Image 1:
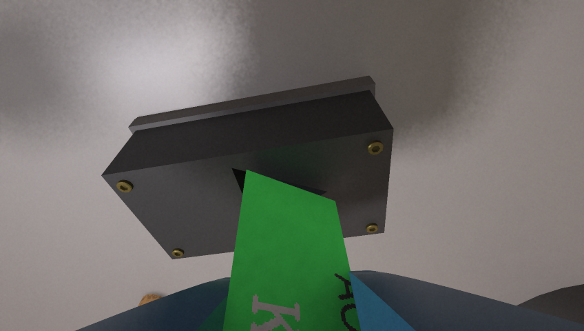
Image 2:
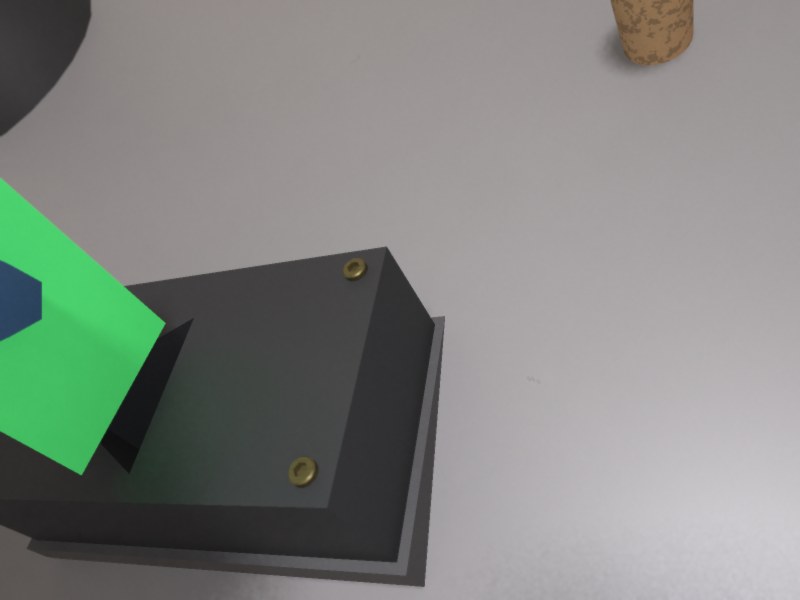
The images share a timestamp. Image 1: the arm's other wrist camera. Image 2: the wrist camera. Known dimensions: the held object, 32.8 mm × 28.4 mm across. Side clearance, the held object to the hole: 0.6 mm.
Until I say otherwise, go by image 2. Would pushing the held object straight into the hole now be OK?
No. Turn the held object 7° counterclockwise, as seen from its back end. Shift the held object 3.3 mm up in the image and 2.1 mm toward the camera. Then slide it straight in.
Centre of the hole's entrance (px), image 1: [272, 199]
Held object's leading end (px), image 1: [280, 203]
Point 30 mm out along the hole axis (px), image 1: [270, 278]
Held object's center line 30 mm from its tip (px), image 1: [281, 290]
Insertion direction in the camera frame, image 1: [-0.03, -0.64, 0.77]
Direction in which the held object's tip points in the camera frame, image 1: [-0.03, -0.64, 0.77]
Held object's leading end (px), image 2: [93, 390]
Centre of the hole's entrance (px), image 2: [126, 392]
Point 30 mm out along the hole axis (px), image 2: [7, 307]
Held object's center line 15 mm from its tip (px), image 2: [34, 350]
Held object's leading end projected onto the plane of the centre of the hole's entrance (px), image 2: [109, 402]
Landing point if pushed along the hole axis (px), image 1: [280, 194]
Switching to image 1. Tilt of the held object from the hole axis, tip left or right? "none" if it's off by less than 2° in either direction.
none
